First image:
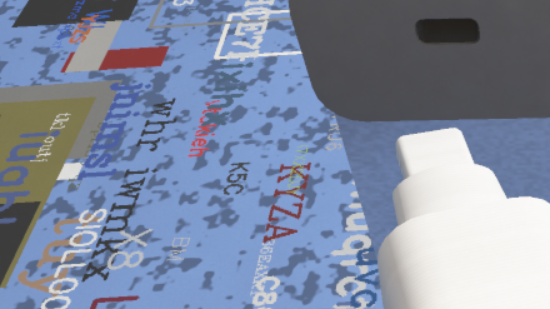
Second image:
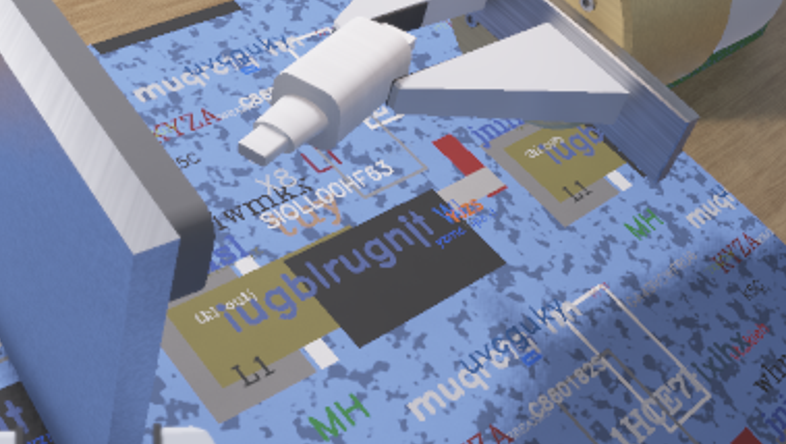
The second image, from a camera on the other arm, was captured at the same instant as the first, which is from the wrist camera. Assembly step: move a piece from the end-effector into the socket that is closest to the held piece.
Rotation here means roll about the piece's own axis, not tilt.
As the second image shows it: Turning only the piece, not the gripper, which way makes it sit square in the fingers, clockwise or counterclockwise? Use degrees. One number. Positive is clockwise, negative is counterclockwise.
5.9
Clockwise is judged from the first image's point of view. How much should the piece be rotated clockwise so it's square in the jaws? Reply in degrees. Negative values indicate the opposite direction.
-5.9
